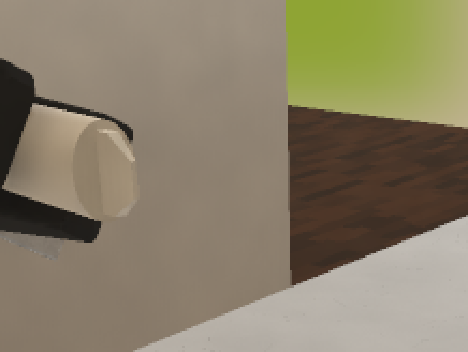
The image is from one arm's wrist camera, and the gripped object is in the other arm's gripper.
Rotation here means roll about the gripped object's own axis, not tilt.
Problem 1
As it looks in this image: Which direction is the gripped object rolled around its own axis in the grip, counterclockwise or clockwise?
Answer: Counterclockwise

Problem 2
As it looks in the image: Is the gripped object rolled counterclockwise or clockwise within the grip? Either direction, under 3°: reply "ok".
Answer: Counterclockwise
